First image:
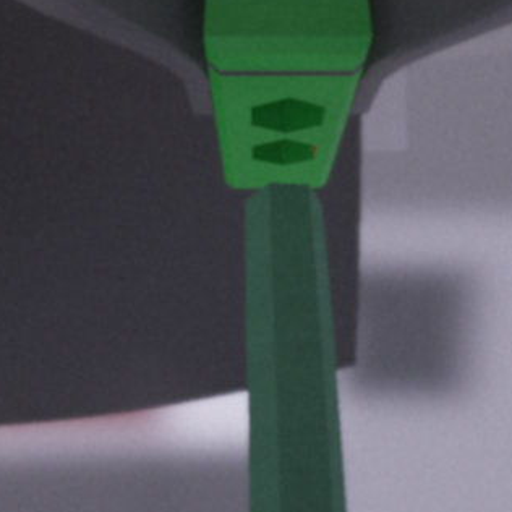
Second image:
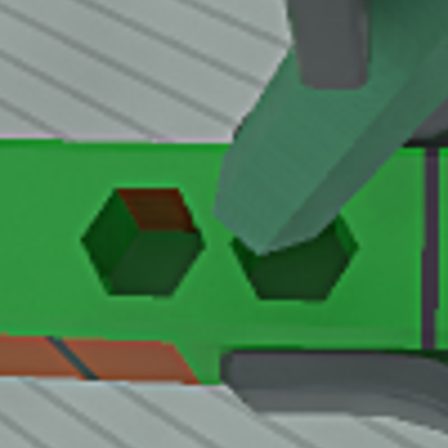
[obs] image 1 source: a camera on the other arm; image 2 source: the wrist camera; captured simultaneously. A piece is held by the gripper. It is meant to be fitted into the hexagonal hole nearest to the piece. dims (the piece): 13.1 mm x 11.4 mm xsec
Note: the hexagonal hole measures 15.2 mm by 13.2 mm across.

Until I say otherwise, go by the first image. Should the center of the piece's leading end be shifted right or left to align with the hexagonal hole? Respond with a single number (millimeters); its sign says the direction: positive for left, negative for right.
-1

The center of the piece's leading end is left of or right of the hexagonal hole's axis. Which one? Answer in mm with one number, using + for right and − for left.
-1

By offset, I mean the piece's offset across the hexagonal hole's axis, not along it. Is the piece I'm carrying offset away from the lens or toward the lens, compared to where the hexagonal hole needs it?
It's offset away from the lens.

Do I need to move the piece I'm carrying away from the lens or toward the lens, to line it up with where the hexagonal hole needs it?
I need to move it toward the lens.

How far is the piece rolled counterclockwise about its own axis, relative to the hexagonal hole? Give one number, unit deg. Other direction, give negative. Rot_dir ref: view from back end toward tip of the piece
23

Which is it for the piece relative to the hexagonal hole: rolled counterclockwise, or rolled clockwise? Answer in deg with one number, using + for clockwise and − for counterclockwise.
-23

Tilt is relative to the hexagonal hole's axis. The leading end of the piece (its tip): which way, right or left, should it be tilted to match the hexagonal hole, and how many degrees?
Right, 2°

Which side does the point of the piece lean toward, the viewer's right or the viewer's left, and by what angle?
The viewer's left, 2°

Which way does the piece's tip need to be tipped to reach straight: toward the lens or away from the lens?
Toward the lens, by 17°.
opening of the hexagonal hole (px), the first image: x=287, y=116
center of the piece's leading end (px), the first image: x=283, y=202
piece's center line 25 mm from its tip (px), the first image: x=290, y=340
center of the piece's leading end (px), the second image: x=268, y=197
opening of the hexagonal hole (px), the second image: x=294, y=245
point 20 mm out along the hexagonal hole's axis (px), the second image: x=279, y=192
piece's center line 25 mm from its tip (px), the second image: x=324, y=124
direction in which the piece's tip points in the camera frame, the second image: [-0.29, 0.37, 0.88]
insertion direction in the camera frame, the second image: [0.00, 0.41, 0.91]
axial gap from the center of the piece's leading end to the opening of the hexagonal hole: 15 mm
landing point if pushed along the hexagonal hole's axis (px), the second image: x=281, y=238
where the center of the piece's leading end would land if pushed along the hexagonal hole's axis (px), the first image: x=282, y=120

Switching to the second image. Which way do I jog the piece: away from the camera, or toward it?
toward

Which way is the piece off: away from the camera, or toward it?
away
